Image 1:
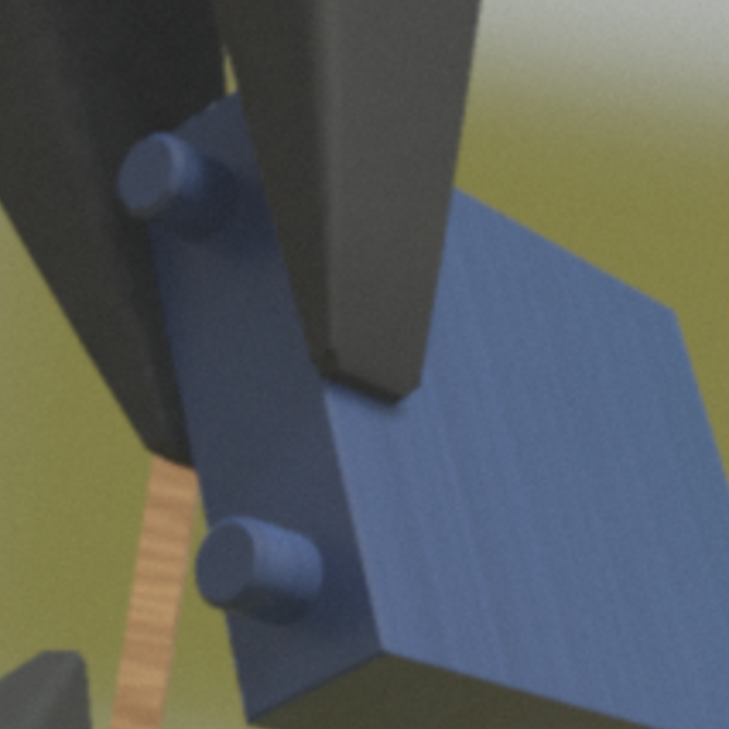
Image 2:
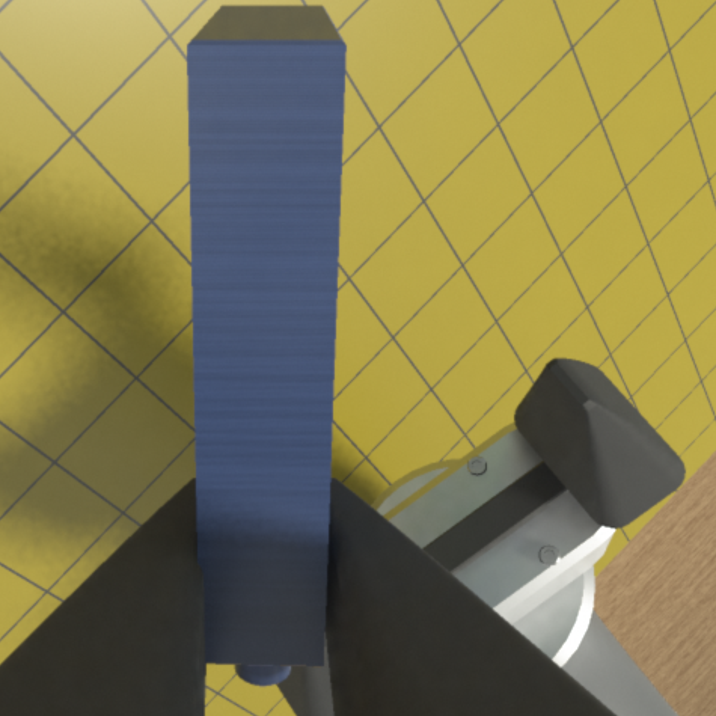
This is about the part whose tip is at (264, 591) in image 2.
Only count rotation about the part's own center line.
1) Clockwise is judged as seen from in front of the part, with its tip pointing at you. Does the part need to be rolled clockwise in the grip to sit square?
yes
